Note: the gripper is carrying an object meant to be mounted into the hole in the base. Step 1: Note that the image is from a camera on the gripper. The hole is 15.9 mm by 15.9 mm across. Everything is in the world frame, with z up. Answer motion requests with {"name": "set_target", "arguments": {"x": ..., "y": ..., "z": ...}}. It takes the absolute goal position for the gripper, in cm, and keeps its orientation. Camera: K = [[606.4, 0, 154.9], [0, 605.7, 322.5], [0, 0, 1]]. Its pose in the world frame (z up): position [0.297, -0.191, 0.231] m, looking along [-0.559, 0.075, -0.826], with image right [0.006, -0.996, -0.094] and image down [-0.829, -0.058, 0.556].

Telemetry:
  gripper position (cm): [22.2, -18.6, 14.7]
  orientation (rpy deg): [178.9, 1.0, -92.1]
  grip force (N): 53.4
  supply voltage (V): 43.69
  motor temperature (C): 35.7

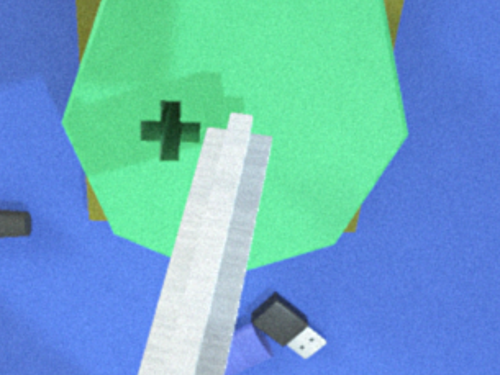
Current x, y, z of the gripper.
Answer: [22.2, -18.6, 14.7]

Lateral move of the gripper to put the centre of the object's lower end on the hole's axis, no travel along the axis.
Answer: {"name": "set_target", "arguments": {"x": 21.9, "y": -16.8, "z": 14.7}}

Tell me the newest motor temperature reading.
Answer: 35.7 C
